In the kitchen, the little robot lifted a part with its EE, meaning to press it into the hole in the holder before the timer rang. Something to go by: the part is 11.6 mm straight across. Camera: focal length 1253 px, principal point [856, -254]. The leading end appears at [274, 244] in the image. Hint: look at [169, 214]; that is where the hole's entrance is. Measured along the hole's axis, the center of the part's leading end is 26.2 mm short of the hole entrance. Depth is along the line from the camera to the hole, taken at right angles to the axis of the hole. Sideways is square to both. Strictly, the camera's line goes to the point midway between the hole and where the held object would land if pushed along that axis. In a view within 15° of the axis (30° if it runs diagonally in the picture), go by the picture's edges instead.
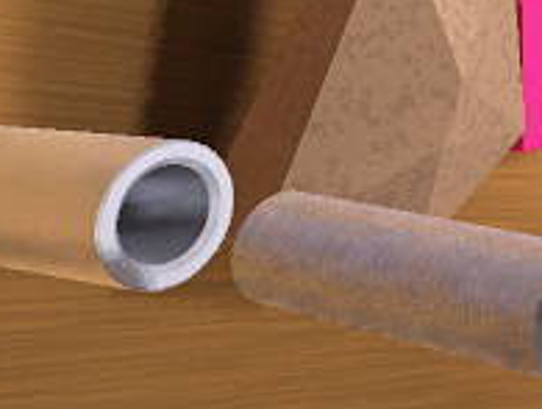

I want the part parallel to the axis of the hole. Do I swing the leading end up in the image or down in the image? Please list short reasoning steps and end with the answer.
Leading end at [274, 244]
30 mm back along its center line: [461, 287]
If it were straight, that would be at [467, 271]
The difference has a component of 16.5 px down in the image
At about 11.18 px/mm, that's 16.5 / 11.18 = 1.5 mm
Its back end leans asin(1.5 / 30) = 3° that way, so its leading end points up in the image
Final answer: down
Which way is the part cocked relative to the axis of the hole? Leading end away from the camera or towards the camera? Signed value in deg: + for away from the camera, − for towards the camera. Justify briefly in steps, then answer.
If it were straight, the part would be seen about 37° from end-on
It's seen about 37° from end-on
Its back end leans 37 - 37 = 0°
Final answer: 0
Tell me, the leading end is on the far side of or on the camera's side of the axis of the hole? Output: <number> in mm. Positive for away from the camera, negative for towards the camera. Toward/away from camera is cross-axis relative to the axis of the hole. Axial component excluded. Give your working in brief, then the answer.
Leading end at [274, 244], hole at [169, 214]
Gap along the axis ≈ 26.2 mm
Pushed straight in, it lands at [135, 225]
Its miss has a component of 29.0 px towards the camera
Scale that way ≈ 7.54 px/mm
Offset = 29.0 / 7.54 = 3.8 mm
Final answer: -3.8
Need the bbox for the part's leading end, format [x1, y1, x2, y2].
[234, 200, 311, 289]
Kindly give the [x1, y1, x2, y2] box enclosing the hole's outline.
[121, 164, 214, 266]
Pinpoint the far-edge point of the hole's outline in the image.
[211, 220]
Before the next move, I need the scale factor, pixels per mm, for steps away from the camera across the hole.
7.4
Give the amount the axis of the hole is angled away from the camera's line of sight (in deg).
33°
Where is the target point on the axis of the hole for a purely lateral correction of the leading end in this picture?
[307, 232]
